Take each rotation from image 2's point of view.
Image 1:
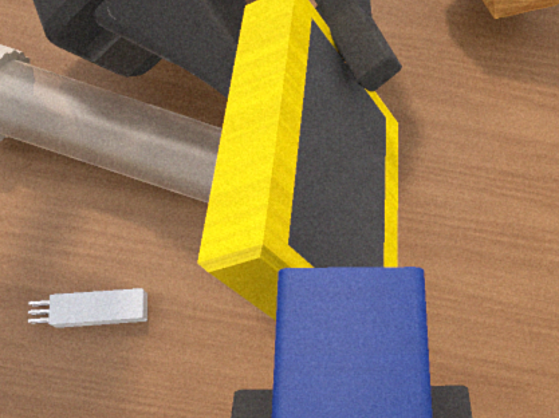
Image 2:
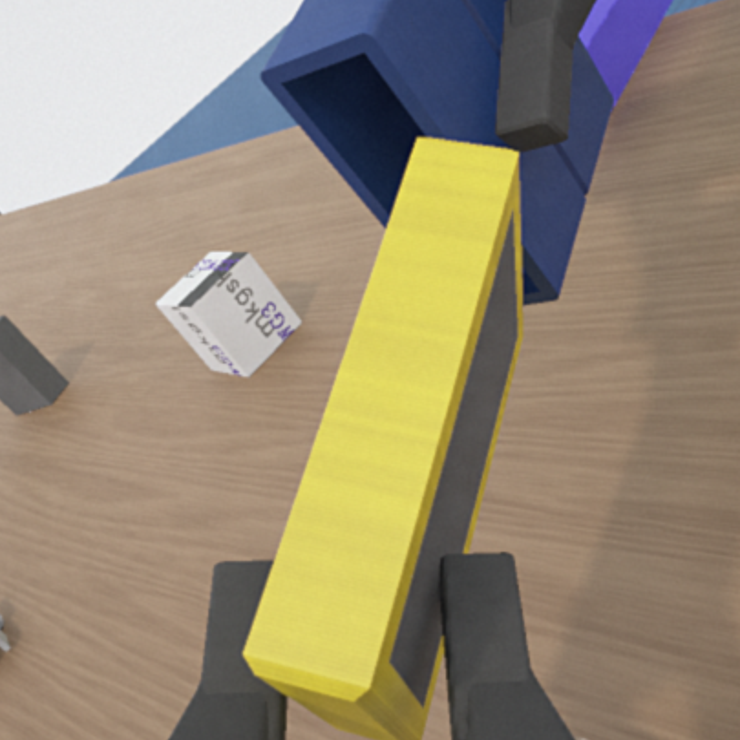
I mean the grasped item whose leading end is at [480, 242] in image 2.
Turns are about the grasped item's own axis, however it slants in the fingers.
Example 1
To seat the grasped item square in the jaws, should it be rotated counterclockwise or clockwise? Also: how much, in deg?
9° clockwise
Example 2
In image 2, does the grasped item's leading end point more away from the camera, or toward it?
away
